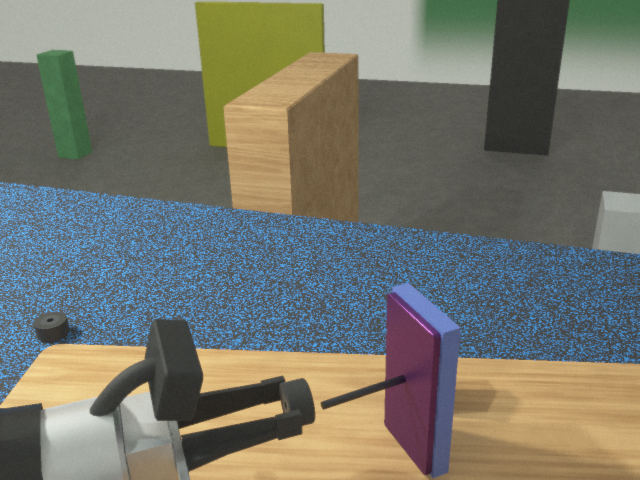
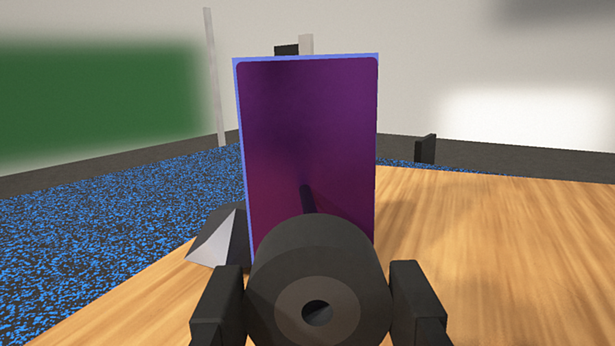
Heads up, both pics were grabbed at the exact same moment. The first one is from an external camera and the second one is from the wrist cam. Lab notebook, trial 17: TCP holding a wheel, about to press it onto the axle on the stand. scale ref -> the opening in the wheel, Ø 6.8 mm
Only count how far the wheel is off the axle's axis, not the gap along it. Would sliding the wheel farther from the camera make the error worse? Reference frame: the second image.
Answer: No
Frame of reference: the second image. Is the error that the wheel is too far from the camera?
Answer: No
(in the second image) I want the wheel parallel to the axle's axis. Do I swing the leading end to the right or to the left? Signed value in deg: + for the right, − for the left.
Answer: -5.5
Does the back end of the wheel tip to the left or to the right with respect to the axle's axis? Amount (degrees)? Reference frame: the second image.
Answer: left, 5.5°
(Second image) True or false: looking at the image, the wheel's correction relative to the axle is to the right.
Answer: True
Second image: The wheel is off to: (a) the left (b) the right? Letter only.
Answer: a
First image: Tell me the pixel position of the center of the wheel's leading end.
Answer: (308, 400)
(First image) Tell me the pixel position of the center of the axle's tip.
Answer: (322, 405)
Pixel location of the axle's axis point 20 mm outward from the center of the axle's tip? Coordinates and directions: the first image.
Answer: (296, 414)
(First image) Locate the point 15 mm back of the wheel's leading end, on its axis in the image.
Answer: (288, 405)
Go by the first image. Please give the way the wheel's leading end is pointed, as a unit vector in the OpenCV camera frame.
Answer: [0.94, -0.17, 0.28]
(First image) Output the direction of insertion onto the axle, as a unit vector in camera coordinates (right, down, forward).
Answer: [0.91, -0.21, 0.36]
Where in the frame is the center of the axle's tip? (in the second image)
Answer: (324, 267)
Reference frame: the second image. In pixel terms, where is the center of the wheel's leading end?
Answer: (315, 268)
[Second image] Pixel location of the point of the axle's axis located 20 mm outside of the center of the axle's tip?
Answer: (336, 315)
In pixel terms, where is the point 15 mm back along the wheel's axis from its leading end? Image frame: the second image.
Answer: (317, 308)
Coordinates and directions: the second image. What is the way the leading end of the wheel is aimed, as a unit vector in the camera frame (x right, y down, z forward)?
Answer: [0.00, -0.29, 0.96]
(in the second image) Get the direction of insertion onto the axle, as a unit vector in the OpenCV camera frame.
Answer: [-0.09, -0.29, 0.95]
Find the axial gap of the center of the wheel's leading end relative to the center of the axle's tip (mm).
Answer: 9 mm
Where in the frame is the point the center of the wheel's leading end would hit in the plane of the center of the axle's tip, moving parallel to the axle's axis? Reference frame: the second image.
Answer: (312, 250)
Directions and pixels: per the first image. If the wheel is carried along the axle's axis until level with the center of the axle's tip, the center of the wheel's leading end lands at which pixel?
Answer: (320, 396)
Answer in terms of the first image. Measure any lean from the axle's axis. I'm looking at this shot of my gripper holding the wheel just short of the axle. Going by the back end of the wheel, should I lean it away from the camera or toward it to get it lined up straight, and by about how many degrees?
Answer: Toward the camera, 4.0°
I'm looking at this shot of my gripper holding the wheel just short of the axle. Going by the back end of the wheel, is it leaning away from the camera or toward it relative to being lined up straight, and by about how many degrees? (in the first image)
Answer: Away from the camera, 4.0°
